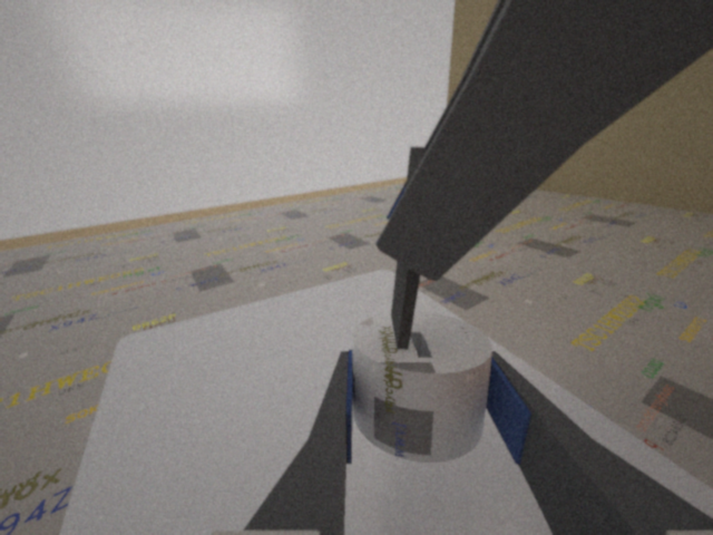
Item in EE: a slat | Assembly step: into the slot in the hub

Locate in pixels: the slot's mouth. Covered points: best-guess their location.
(420,343)
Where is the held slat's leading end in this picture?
(398,331)
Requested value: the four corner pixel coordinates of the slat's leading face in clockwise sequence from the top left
(390,315), (400,315), (408,350), (396,350)
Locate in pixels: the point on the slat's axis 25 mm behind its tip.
(407,266)
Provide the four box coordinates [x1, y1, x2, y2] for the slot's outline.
[409, 331, 433, 357]
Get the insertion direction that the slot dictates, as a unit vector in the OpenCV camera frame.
[0.00, 0.97, 0.23]
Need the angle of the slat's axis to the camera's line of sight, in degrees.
49
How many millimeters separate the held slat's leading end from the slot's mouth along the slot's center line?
3 mm
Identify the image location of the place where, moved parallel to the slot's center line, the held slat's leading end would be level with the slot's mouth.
(398,338)
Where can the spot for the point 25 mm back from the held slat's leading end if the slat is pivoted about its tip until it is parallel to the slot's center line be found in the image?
(401,258)
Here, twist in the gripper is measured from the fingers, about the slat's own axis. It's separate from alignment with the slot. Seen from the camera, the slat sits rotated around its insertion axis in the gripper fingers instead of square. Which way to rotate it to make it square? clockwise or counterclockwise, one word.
clockwise
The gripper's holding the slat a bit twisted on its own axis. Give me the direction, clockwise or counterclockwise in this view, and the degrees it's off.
Counterclockwise, 14°
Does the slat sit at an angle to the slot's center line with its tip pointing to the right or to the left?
Left
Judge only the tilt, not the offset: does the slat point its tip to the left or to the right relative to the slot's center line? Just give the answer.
Left
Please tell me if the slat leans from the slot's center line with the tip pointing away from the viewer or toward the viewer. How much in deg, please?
16 deg away
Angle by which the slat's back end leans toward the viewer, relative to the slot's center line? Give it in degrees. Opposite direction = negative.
+16
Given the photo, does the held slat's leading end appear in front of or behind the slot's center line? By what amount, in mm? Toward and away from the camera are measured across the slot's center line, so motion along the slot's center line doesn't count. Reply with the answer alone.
2 mm behind
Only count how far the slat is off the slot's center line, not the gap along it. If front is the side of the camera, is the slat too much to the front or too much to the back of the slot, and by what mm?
Too much to the back, 2 mm.
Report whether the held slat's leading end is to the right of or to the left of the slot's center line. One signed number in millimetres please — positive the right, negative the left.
-7
